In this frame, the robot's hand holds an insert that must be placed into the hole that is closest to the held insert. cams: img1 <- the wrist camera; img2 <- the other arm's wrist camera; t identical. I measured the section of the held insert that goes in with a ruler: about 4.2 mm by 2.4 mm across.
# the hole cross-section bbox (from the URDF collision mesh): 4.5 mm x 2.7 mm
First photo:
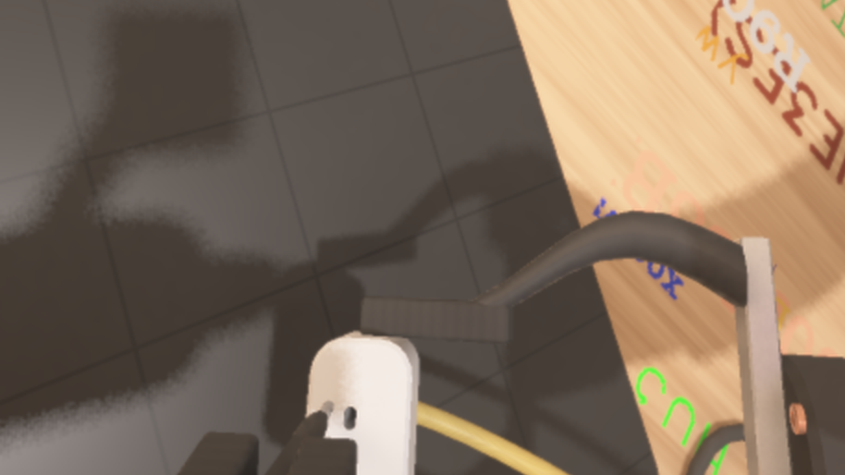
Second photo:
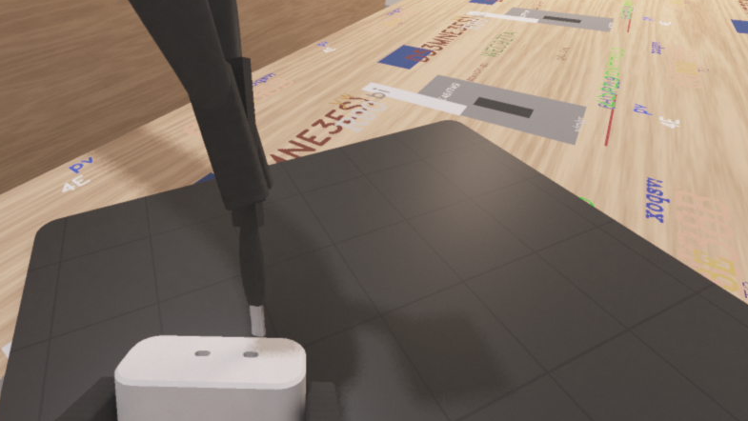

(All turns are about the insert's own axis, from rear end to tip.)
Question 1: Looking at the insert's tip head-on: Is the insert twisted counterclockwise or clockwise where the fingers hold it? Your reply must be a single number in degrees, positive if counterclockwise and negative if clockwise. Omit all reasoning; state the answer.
25

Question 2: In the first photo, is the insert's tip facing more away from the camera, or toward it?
away
